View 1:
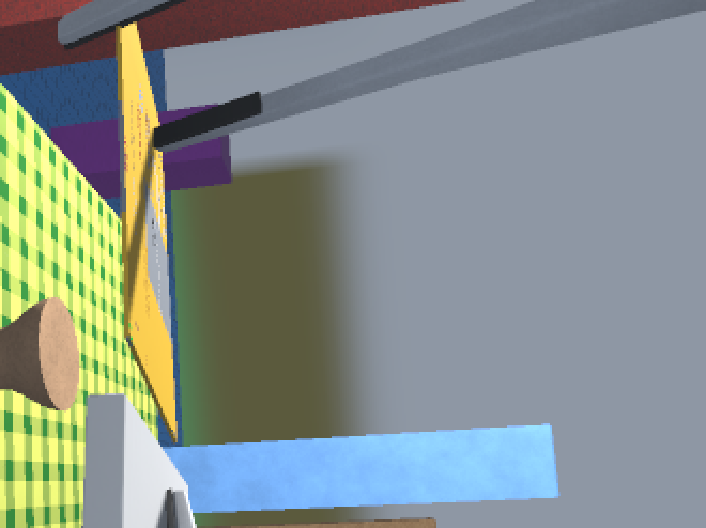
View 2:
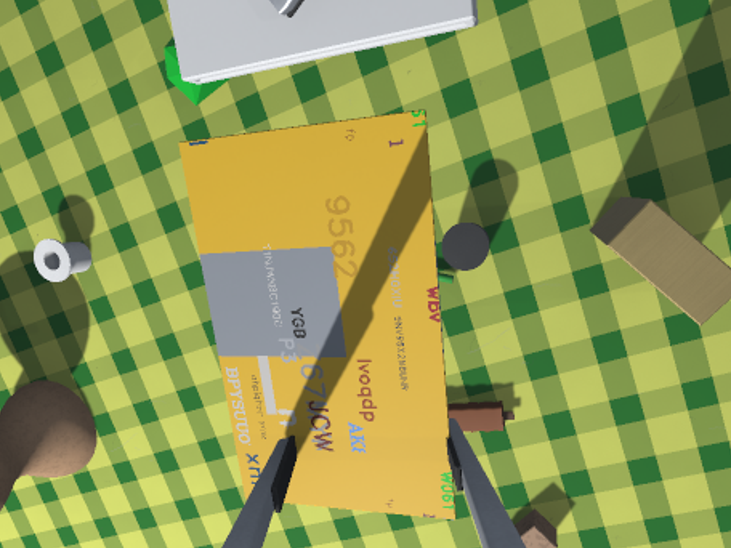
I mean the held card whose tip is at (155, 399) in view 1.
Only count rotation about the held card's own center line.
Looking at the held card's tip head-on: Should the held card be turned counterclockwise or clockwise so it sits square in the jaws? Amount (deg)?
counterclockwise, 20°
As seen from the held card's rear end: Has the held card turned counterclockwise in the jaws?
yes
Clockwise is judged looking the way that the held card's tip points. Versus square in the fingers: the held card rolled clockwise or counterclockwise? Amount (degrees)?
counterclockwise, 20°
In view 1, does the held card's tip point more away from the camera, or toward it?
toward
